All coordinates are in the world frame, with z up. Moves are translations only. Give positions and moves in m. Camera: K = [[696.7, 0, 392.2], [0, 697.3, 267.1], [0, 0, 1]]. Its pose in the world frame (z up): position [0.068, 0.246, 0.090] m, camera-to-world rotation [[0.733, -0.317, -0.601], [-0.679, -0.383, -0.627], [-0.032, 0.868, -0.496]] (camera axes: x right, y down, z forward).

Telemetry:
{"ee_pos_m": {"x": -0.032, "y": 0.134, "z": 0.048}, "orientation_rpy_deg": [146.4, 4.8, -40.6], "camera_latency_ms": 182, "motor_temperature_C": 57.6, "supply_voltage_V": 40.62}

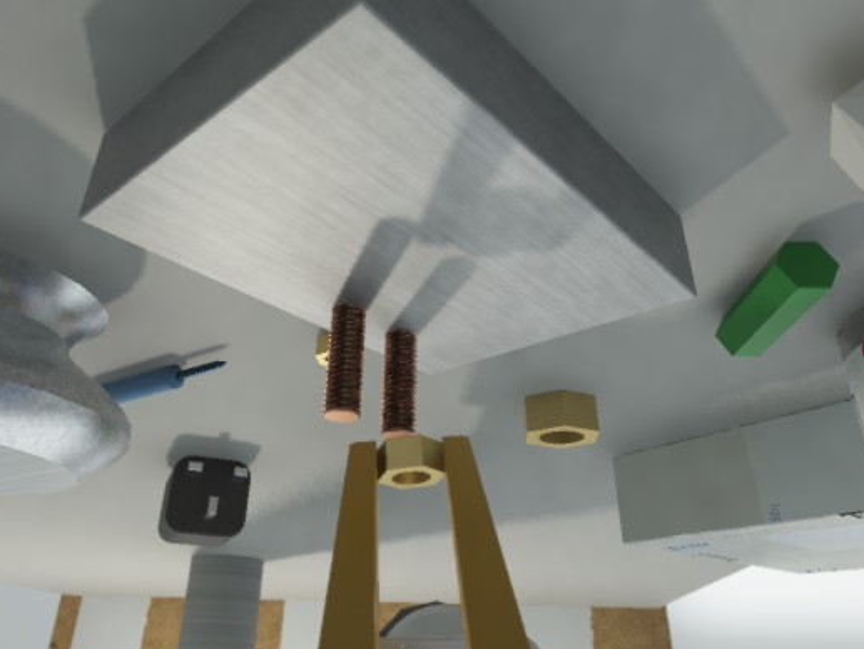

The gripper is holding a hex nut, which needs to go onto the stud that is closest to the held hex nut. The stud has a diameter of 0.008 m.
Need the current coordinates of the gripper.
{"x": -0.032, "y": 0.134, "z": 0.048}

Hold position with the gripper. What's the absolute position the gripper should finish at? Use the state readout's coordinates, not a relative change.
{"x": -0.032, "y": 0.134, "z": 0.048}
